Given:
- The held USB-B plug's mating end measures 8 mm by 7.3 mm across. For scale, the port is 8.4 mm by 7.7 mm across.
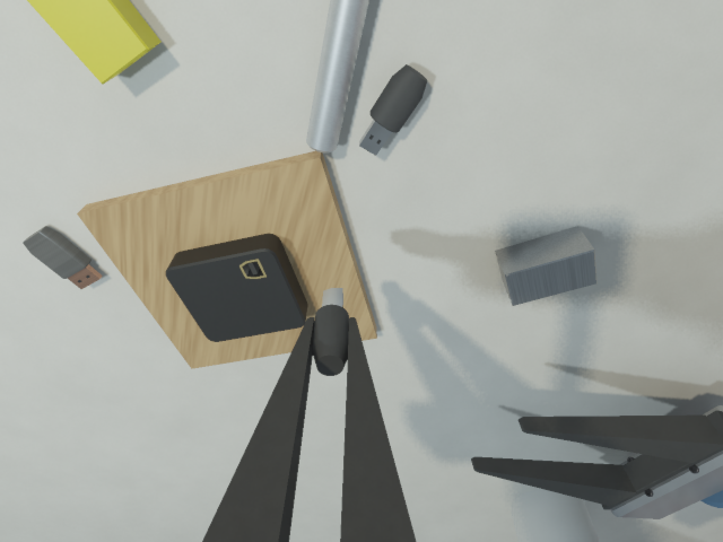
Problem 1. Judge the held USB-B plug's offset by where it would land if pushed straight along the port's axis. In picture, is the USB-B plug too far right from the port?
Yes
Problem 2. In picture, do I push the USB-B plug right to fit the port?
No
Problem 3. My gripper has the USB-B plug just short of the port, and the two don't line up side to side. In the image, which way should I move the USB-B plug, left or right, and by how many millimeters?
Left, 34.0 mm
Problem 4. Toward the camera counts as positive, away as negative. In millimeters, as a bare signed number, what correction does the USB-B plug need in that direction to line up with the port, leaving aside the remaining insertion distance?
-22.1
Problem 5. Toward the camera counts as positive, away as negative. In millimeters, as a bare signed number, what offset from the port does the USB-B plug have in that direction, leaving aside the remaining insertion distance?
22.1
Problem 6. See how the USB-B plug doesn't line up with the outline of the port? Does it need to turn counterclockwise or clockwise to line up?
counterclockwise
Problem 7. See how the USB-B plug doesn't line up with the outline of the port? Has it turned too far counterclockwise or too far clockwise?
clockwise
